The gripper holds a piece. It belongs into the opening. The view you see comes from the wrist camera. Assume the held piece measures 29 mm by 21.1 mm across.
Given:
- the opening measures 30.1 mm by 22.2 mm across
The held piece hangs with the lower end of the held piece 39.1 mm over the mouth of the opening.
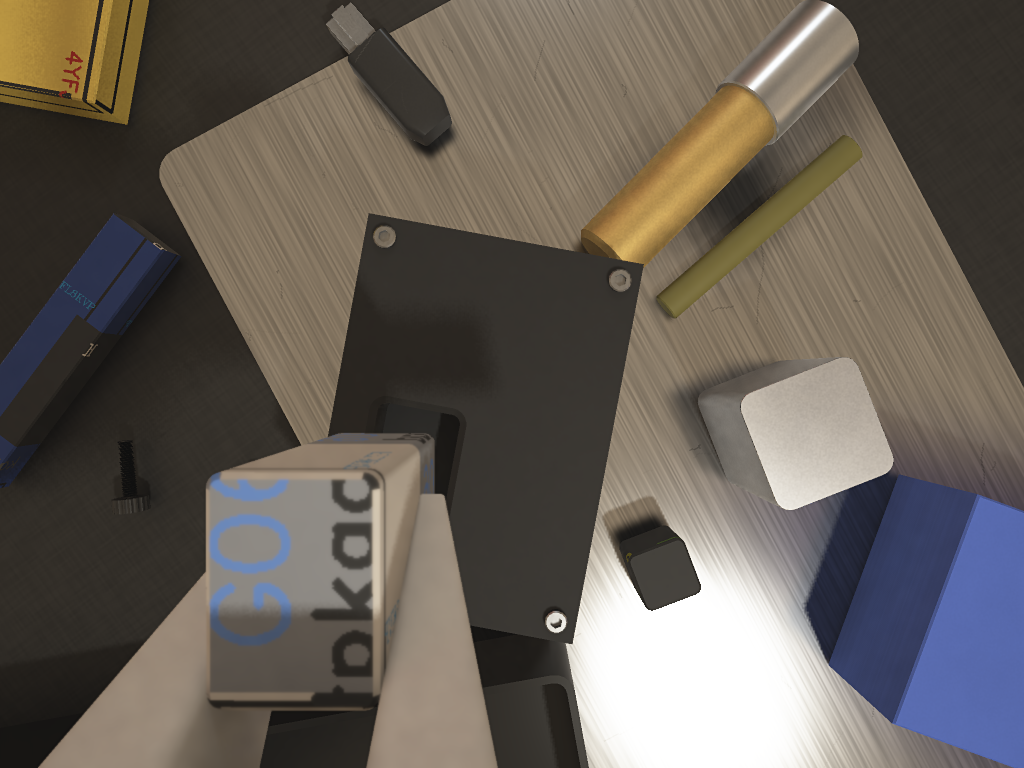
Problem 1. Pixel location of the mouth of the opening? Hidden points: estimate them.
(409, 465)

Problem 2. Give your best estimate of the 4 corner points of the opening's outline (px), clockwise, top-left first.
(377, 401), (460, 416), (440, 529), (357, 513)

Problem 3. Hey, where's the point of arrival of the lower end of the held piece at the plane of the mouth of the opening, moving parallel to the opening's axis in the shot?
(412, 475)

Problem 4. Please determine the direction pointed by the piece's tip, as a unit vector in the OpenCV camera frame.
[0.00, -0.01, 1.00]

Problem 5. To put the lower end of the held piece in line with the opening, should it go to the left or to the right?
Left

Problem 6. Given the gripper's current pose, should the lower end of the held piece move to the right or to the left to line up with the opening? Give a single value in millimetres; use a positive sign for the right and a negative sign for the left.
-0.8

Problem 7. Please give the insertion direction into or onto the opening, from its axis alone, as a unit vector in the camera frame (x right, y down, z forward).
[0.00, -0.01, 1.00]

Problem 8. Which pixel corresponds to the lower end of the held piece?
(383, 503)

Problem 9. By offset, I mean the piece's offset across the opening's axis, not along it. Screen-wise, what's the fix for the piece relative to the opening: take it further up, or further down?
Take it further up on the screen.

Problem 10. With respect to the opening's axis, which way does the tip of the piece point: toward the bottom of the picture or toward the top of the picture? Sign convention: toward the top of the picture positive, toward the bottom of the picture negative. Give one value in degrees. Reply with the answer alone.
0

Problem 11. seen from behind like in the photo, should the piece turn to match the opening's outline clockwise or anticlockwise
clockwise

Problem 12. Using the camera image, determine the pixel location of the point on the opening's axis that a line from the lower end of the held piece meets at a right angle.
(379, 490)

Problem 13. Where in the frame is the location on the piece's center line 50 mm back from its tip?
(312, 573)

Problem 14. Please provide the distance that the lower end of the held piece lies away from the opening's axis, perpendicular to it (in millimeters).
2.9 mm
